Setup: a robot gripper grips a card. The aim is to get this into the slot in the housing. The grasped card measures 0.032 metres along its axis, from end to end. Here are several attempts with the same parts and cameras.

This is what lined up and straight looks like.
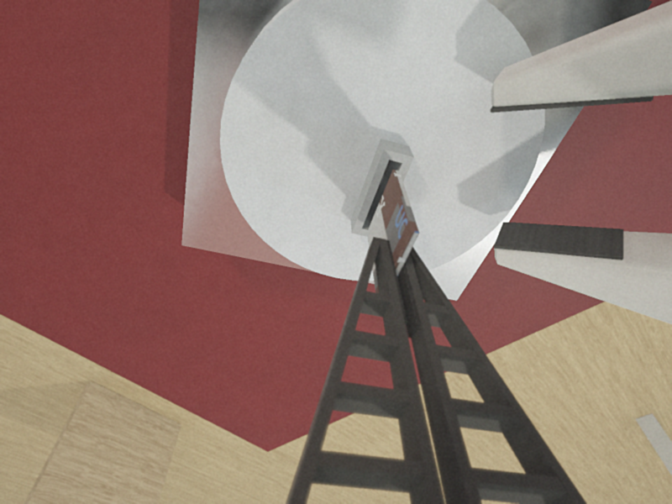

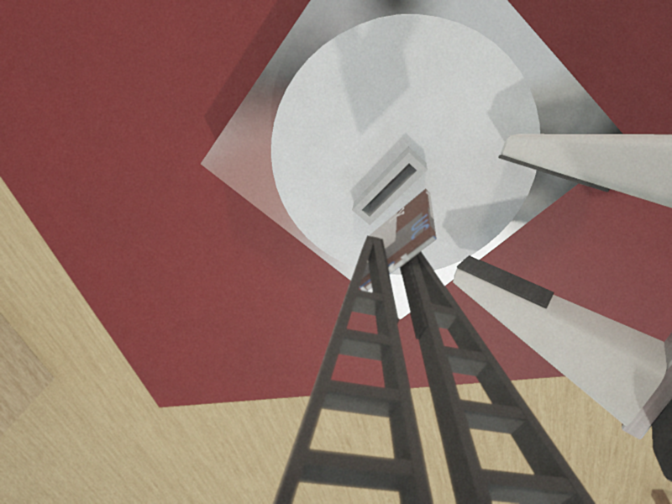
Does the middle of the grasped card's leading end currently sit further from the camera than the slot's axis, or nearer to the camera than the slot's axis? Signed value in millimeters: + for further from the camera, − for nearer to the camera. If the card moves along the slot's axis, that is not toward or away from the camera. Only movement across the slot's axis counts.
-3.5
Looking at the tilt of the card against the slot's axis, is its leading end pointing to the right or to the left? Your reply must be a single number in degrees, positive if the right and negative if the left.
1
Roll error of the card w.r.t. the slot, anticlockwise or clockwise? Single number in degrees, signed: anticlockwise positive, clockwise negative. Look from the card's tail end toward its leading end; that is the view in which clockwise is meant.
-4
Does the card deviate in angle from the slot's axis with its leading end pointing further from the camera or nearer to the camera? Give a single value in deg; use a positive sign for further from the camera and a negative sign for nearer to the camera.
2
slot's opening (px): (388, 190)
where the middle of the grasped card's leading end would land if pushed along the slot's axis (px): (398, 182)
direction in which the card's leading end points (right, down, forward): [0.15, -0.48, 0.87]

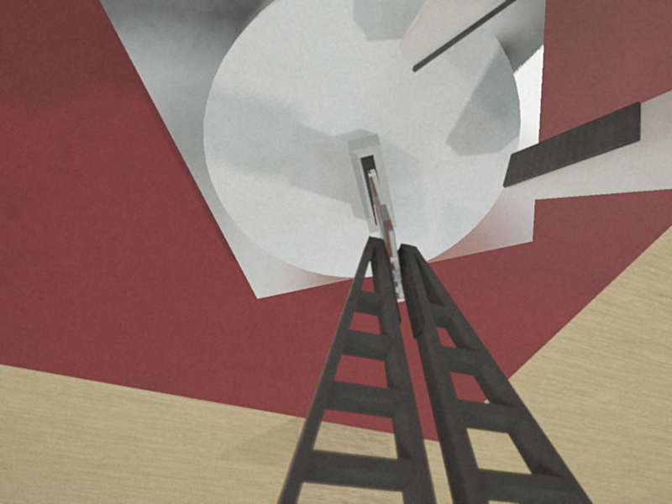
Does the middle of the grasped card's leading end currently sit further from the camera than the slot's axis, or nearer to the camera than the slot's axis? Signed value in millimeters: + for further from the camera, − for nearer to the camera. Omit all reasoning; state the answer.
0.2
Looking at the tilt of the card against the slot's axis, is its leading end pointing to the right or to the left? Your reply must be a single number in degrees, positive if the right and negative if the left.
-3
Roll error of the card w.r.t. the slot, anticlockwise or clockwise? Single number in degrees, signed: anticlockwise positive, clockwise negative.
-2
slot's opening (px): (374, 192)
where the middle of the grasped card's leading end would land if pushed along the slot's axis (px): (374, 192)
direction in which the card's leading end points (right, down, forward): [-0.07, -0.61, 0.79]

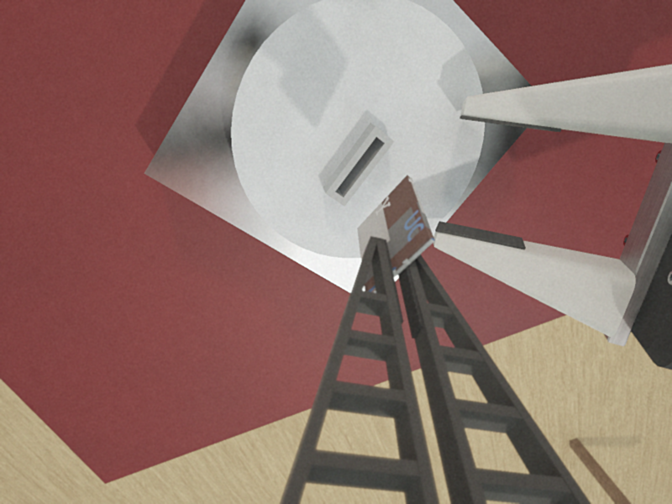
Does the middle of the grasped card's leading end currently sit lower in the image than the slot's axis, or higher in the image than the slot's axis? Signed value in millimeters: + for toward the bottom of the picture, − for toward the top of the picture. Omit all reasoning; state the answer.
2.4
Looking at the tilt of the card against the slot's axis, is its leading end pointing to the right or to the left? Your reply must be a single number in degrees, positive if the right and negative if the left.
8
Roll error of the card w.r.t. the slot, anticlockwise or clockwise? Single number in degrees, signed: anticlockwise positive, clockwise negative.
2
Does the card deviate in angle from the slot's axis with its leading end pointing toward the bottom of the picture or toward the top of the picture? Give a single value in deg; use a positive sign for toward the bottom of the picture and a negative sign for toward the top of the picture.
-12
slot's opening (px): (359, 167)
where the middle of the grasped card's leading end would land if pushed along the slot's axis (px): (358, 173)
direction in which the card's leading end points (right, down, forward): [-0.03, -0.62, 0.79]

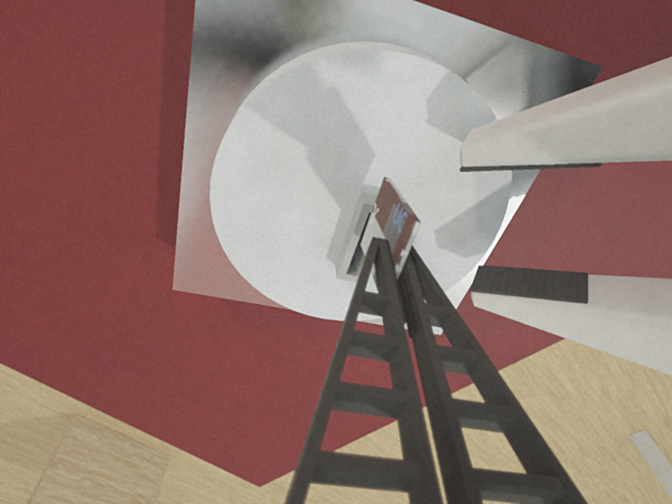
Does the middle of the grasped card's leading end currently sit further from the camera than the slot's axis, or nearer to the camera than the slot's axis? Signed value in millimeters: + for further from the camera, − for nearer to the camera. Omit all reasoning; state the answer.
-12.7
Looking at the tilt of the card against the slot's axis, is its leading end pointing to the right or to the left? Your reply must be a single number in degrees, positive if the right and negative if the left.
-5
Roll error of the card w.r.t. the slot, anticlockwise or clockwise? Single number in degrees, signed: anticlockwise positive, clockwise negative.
0
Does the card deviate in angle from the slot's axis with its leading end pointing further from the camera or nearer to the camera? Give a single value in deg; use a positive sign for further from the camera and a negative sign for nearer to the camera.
5
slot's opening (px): (362, 245)
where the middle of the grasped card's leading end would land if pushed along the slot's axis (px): (374, 210)
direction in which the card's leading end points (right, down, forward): [-0.12, -0.49, 0.86]

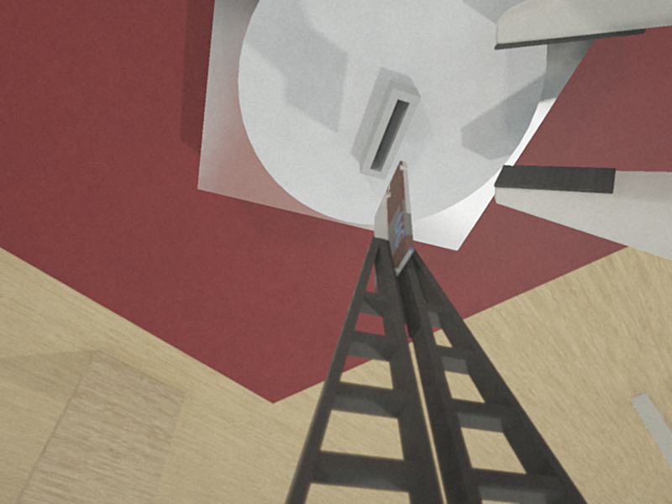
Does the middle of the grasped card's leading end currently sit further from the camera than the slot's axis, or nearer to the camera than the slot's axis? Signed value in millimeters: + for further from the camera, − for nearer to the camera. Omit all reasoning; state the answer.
5.0
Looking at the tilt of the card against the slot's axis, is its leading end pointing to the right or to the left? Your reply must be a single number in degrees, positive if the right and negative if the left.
7
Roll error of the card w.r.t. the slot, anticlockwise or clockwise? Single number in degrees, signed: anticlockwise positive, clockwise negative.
3
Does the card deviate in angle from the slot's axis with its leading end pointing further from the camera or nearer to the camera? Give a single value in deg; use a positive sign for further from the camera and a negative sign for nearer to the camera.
-10
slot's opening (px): (388, 137)
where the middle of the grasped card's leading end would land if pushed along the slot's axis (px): (381, 153)
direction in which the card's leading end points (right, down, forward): [0.05, -0.79, 0.61]

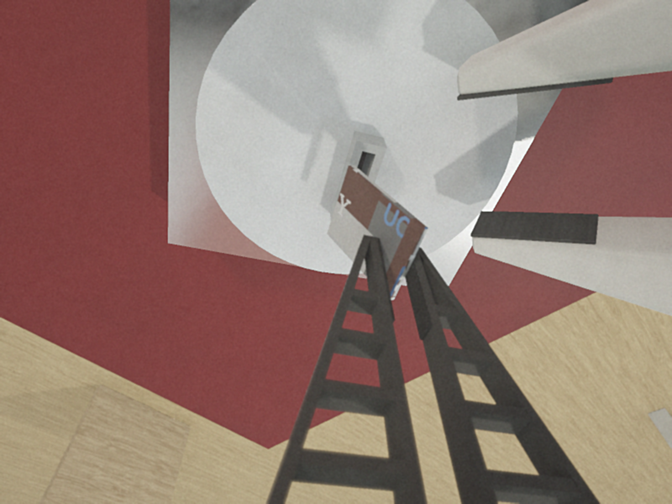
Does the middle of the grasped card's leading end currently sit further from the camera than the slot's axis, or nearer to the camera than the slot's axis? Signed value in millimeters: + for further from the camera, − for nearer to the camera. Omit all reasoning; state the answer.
-2.2
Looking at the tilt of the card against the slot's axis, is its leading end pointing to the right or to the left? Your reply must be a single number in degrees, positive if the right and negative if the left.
-30
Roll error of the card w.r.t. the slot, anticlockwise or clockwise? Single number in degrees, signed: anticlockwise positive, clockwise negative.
-2
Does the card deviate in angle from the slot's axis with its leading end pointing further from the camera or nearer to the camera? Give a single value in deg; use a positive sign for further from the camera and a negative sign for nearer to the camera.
-11
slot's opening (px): (357, 189)
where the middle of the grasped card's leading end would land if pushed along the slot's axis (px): (338, 185)
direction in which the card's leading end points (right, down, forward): [-0.54, -0.60, 0.58]

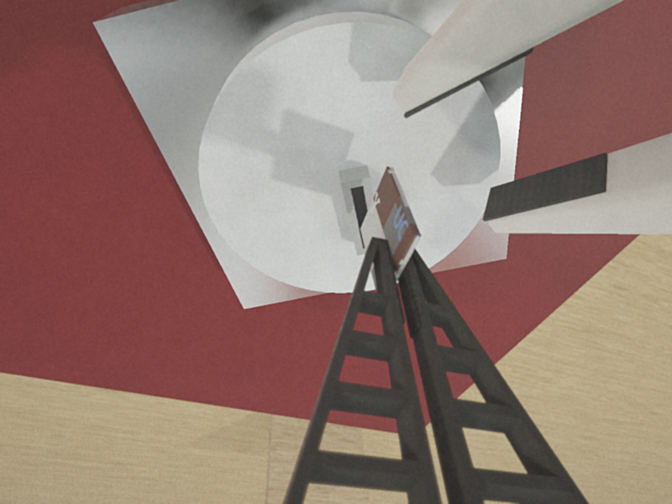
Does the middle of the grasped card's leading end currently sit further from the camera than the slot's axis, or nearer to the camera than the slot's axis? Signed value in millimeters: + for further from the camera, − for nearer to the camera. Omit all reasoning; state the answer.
-11.4
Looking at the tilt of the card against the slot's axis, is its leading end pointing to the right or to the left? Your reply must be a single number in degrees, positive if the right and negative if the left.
-2
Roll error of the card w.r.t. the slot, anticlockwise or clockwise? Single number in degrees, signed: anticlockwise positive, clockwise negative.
-28
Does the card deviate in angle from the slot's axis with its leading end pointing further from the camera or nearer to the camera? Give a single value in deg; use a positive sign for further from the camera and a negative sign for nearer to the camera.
-3
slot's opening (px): (363, 219)
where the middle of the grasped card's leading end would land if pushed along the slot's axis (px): (372, 187)
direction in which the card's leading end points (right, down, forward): [-0.11, -0.67, 0.74]
